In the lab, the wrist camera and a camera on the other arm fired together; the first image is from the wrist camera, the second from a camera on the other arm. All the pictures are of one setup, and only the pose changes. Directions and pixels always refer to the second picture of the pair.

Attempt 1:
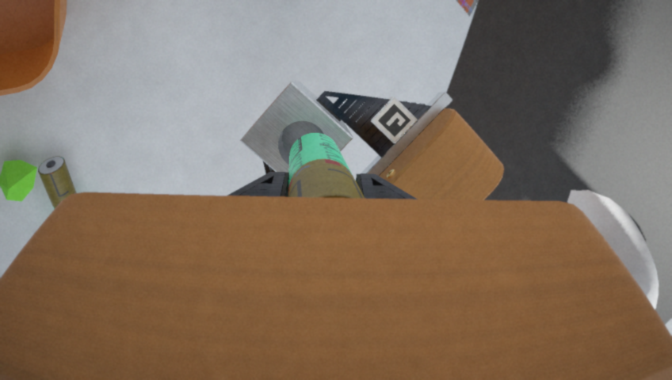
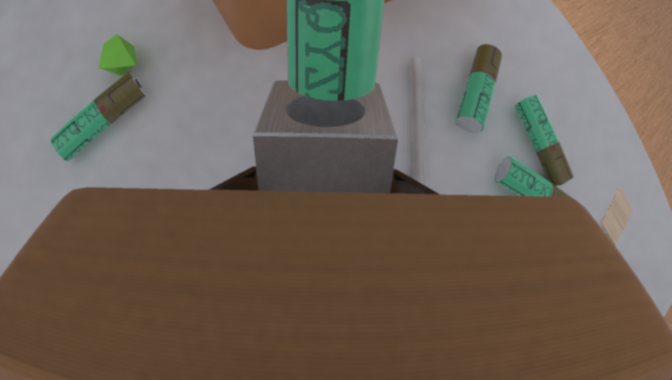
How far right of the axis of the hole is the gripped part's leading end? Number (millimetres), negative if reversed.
1.3

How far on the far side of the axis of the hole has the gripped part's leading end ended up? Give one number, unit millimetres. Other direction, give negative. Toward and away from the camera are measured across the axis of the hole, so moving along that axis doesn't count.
-6.4

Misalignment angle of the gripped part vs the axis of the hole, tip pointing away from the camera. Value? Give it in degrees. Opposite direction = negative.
5

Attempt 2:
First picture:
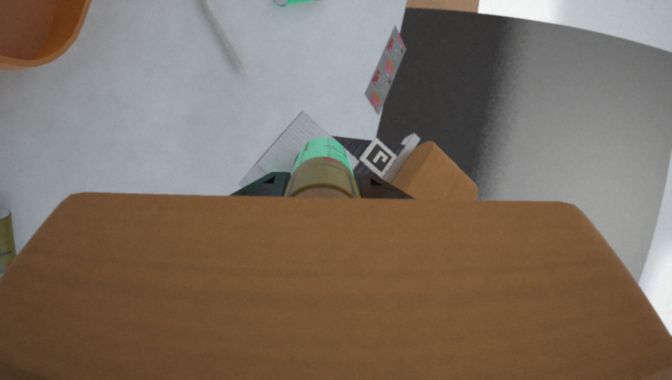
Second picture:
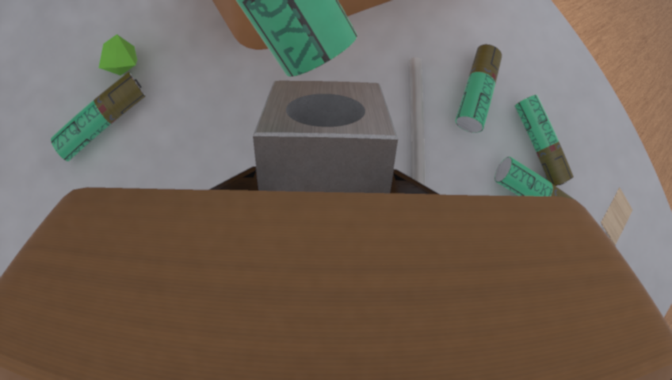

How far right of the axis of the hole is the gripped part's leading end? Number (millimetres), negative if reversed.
-1.4

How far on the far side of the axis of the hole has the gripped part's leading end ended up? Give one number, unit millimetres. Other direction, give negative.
1.6

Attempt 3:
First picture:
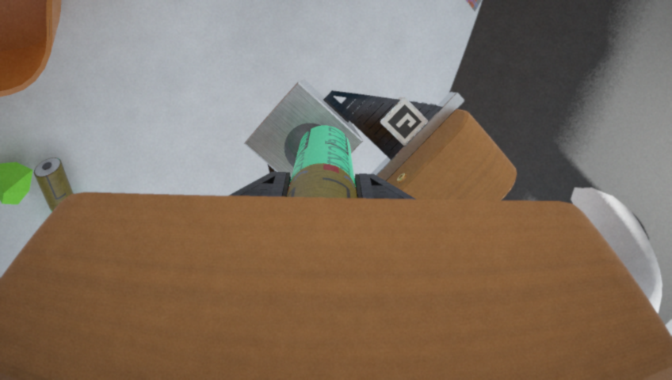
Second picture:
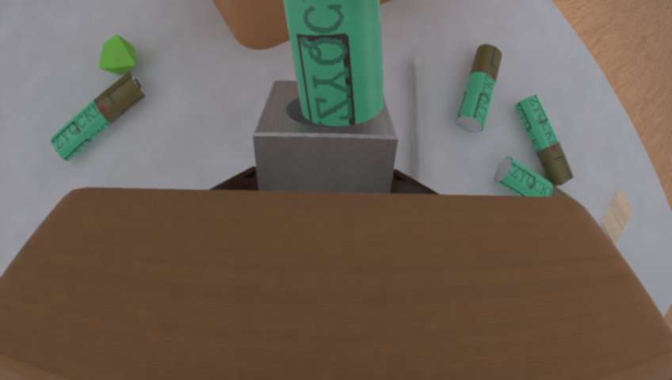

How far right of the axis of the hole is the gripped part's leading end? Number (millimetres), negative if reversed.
4.4

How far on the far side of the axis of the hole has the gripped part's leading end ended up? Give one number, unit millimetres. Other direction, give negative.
-4.5

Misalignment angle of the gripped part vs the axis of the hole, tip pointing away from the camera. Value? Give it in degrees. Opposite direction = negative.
4
